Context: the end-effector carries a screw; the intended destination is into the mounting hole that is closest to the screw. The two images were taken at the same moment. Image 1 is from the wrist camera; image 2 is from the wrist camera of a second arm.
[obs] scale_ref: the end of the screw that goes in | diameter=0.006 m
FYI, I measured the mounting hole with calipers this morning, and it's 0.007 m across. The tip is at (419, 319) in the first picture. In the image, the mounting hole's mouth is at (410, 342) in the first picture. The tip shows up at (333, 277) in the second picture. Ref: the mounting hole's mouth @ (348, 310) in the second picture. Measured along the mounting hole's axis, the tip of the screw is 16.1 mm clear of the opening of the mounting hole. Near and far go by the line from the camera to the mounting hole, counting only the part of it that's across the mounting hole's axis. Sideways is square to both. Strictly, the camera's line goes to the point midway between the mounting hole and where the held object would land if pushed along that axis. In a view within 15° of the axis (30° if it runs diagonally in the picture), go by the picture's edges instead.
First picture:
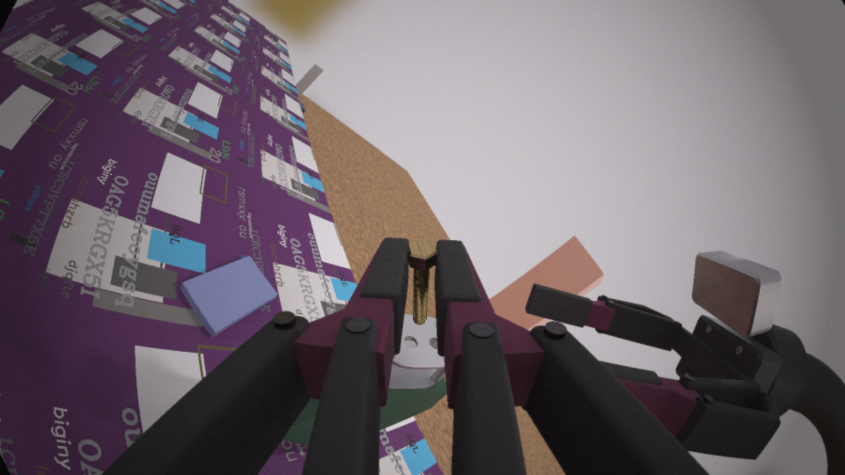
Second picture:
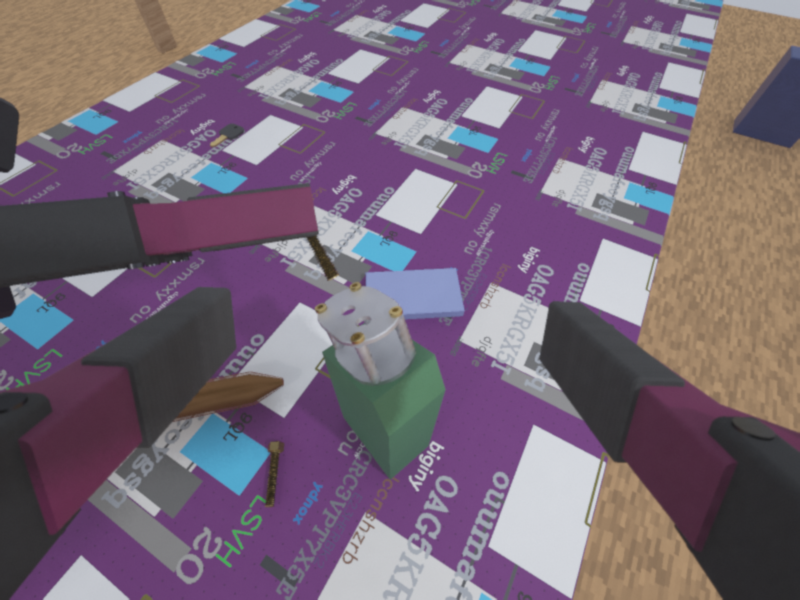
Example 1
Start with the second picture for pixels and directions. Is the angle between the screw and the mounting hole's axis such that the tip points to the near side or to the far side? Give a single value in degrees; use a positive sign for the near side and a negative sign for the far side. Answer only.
21

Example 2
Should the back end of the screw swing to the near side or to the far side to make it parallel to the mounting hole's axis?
Near side
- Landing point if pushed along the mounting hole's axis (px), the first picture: (406, 340)
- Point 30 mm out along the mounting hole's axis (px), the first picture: (438, 299)
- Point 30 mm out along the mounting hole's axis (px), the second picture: (321, 251)
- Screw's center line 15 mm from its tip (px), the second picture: (315, 245)

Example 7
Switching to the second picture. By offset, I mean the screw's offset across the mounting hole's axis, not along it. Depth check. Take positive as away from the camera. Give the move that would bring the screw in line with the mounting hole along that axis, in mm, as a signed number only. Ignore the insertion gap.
-2.2
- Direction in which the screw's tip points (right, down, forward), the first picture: [-0.05, 0.80, 0.60]
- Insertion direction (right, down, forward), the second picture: [0.27, 0.79, 0.56]
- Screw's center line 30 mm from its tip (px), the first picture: (421, 266)

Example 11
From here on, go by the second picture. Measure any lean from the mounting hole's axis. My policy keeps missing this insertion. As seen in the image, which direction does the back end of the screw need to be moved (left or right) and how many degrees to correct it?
Right, 5 degrees

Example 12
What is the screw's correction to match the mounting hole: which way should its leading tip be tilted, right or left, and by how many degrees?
Left, 5 degrees
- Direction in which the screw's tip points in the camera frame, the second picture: [0.44, 0.87, 0.24]
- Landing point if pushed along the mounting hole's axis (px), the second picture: (346, 307)
